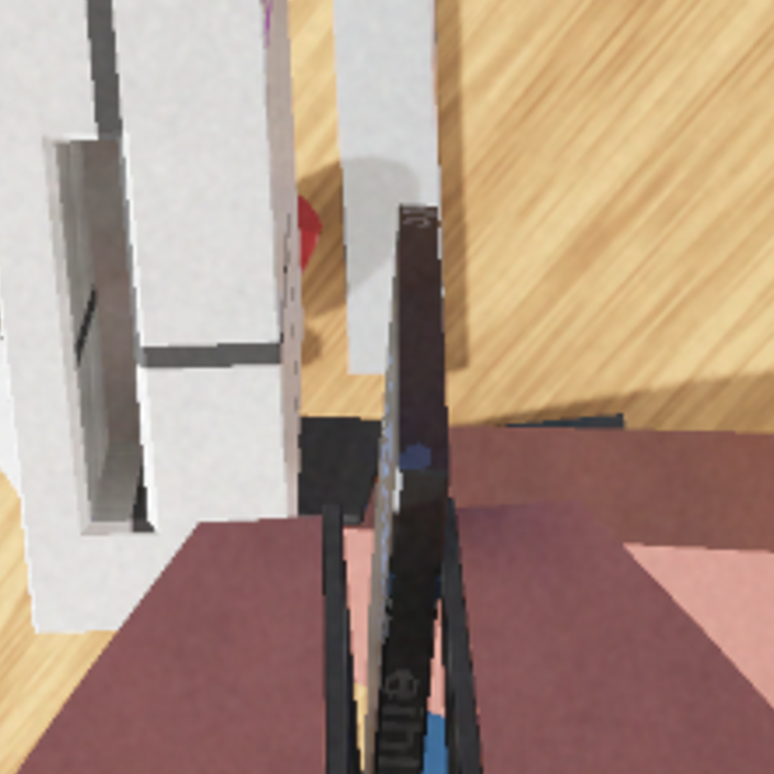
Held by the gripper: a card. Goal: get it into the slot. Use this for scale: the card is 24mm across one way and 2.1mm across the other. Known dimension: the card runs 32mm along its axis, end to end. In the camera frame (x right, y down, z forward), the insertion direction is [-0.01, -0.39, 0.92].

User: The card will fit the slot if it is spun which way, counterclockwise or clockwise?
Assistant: counterclockwise
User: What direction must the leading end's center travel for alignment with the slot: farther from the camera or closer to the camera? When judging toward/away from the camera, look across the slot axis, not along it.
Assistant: farther
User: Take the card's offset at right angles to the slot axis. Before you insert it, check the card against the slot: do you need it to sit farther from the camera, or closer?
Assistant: Farther
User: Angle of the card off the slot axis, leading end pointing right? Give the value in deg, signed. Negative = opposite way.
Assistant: 2
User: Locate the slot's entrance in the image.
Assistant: (102, 342)
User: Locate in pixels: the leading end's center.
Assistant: (401, 407)
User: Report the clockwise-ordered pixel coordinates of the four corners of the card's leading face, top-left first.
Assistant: (398, 202), (437, 205), (405, 596), (368, 593)
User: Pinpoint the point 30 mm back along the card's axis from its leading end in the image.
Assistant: (401, 705)
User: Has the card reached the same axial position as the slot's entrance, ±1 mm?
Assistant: no
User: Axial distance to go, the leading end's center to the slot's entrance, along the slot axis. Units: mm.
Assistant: 13.4 mm
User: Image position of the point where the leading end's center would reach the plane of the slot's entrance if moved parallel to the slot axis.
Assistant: (394, 317)
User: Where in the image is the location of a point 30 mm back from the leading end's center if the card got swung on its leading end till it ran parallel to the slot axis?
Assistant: (427, 704)
